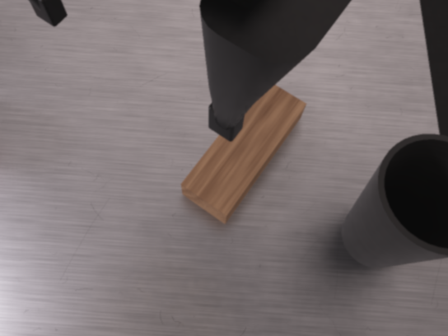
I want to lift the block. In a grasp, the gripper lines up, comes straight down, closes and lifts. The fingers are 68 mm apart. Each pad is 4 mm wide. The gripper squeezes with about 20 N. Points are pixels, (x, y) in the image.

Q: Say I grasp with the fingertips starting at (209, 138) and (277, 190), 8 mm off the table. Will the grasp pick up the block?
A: Yes
